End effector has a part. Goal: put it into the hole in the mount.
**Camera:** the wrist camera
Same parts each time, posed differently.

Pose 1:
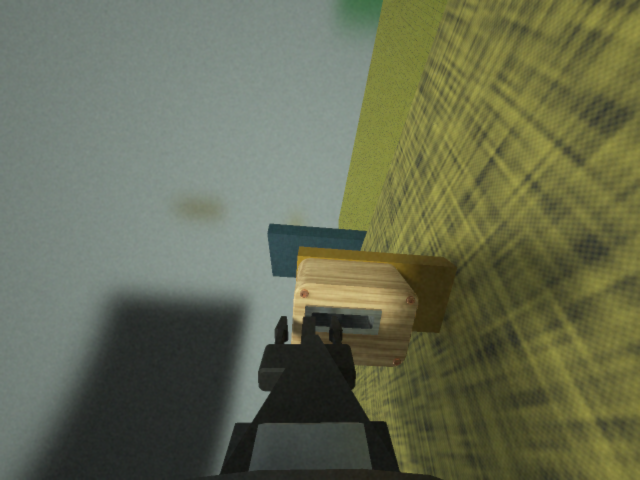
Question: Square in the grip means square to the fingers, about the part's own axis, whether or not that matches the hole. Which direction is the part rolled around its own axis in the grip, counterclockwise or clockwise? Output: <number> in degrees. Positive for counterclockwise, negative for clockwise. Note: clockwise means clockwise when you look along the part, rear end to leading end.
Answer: 0
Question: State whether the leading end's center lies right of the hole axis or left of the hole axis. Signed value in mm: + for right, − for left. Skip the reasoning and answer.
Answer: -18.2
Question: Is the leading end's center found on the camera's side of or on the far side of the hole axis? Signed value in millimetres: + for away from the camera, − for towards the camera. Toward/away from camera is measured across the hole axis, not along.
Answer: -1.5
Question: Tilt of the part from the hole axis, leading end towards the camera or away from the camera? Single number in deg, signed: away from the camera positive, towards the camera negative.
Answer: 3
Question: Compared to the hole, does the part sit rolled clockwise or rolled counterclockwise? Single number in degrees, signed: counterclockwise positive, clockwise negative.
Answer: 4
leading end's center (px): (309, 322)
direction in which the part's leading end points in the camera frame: [-0.02, -0.25, 0.97]

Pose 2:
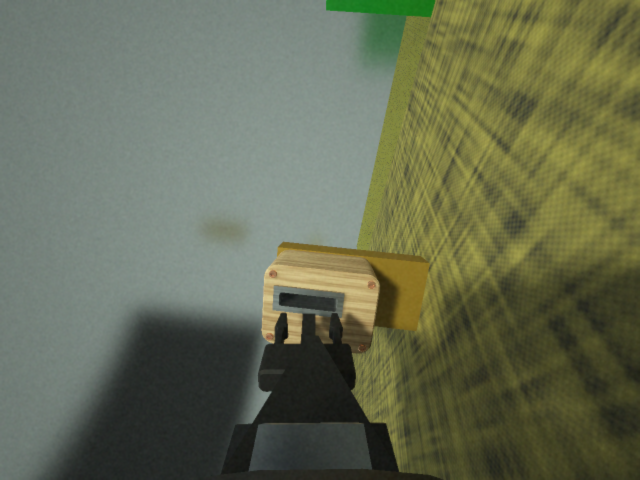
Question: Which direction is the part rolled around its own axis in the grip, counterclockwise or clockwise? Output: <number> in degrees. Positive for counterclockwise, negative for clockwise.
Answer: 0
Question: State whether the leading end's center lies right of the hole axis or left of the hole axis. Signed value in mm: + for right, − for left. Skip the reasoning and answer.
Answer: 2.8
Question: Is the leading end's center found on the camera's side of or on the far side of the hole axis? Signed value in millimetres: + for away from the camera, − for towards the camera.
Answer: 2.6
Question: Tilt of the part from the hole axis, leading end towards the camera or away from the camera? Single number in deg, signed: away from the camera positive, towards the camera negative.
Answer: -5
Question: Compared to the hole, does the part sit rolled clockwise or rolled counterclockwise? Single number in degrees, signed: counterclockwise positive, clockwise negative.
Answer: 4
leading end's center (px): (309, 319)
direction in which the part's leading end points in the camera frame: [-0.02, -0.31, 0.95]

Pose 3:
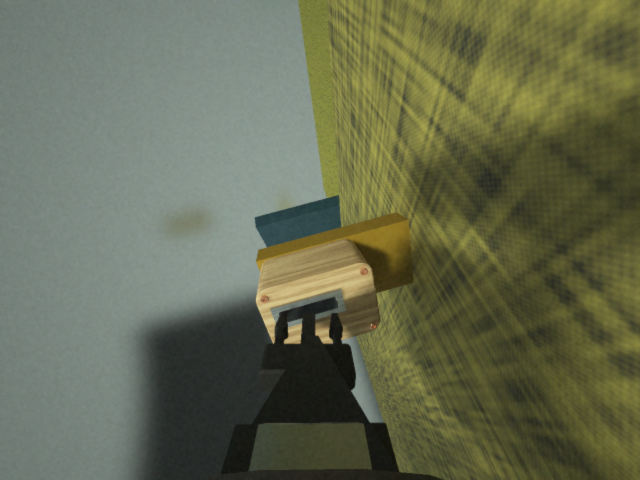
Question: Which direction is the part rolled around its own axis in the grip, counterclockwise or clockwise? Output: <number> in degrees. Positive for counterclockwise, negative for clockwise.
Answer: 0
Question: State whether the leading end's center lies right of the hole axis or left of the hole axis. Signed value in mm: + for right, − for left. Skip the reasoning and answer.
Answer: -0.8
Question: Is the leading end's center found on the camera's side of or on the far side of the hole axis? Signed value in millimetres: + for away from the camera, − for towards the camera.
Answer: -2.2
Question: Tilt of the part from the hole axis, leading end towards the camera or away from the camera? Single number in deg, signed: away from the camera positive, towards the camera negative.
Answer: 5
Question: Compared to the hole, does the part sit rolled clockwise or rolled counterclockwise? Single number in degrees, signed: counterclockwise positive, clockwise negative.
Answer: -15
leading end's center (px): (309, 319)
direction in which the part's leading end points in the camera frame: [-0.02, -0.31, 0.95]

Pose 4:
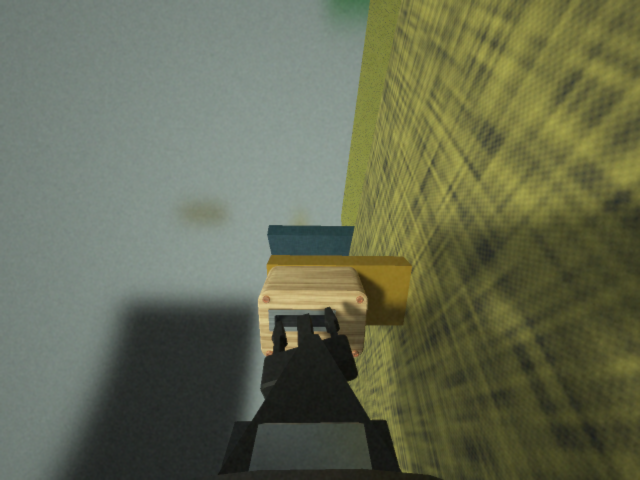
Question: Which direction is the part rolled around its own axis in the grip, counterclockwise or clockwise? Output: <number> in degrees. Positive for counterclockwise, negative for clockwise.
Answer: 15
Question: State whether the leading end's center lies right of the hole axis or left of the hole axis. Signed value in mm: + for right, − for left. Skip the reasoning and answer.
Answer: 1.5
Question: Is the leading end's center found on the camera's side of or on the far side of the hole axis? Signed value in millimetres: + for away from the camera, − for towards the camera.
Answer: -14.4
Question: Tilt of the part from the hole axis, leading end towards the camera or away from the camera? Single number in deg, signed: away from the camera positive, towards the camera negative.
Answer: 1
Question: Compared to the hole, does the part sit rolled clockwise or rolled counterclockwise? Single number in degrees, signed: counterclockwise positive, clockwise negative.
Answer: 15
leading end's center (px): (304, 320)
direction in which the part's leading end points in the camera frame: [-0.11, -0.31, 0.95]

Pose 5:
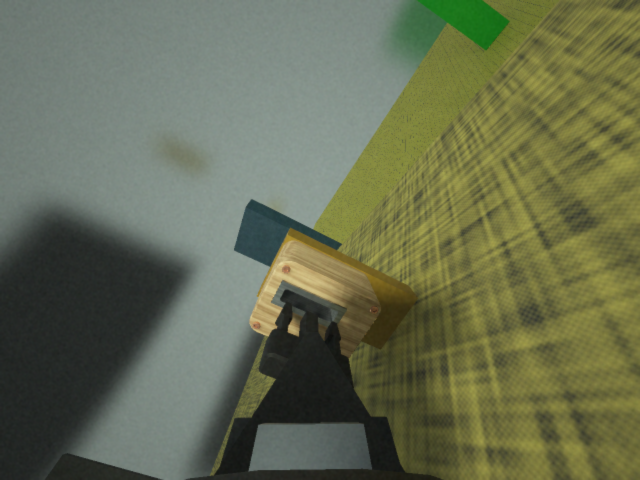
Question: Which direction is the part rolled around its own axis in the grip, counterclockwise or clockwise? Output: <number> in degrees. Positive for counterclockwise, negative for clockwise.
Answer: -27
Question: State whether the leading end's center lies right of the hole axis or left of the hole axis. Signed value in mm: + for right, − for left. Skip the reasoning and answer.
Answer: 0.1
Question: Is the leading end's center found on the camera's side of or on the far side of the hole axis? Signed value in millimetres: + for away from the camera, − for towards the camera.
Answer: 0.0
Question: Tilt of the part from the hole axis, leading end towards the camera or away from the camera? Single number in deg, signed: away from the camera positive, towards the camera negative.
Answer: 0
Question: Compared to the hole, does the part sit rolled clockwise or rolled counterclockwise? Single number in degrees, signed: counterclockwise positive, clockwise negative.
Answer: 0
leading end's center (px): (309, 318)
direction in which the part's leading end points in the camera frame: [-0.03, -0.31, 0.95]
